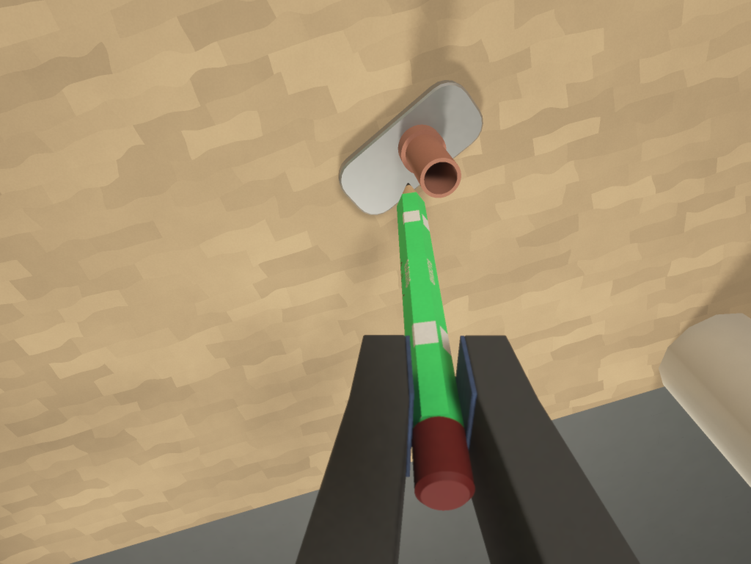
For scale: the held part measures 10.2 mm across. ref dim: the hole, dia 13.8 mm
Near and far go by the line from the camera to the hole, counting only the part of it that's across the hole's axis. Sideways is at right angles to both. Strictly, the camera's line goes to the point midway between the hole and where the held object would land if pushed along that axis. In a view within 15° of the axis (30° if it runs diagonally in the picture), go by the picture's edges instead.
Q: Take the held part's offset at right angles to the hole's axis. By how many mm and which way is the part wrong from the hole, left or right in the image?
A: 12.2 mm left

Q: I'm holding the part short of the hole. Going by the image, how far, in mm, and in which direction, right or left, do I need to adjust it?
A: 12.2 mm, right

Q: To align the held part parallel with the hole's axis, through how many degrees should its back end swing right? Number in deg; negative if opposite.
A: 7
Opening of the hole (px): (440, 178)
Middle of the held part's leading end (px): (408, 184)
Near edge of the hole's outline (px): (433, 164)
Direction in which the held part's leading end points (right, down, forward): [0.01, -0.54, 0.84]
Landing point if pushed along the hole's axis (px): (406, 181)
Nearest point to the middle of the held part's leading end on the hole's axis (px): (442, 180)
